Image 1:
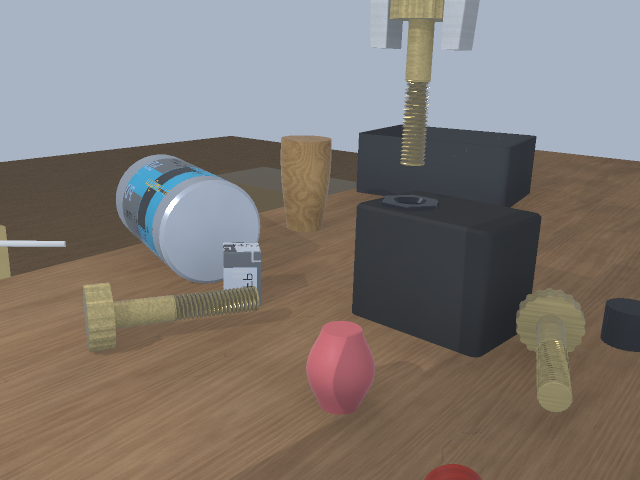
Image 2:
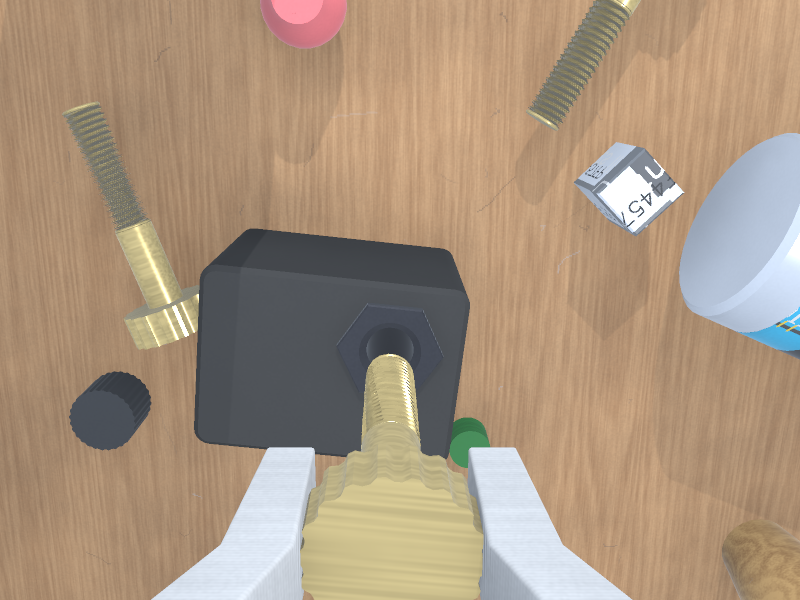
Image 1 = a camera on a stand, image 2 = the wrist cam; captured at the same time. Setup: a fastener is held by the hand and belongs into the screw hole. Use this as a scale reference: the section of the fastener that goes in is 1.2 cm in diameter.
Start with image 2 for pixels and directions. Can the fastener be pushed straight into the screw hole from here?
Yes. It's lined up and straight, so slide it straight in.
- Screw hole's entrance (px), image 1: (410, 200)
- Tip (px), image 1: (412, 164)
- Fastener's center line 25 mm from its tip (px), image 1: (415, 110)
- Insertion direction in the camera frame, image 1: [-0.03, 0.96, 0.28]
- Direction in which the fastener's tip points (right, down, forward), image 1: [-0.03, 0.96, 0.27]
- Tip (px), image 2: (389, 375)
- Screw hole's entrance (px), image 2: (390, 352)
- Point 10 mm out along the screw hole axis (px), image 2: (389, 365)
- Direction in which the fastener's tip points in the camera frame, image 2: [-0.01, -0.28, 0.96]
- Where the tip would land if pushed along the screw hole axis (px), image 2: (390, 351)
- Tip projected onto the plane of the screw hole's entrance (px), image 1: (409, 200)
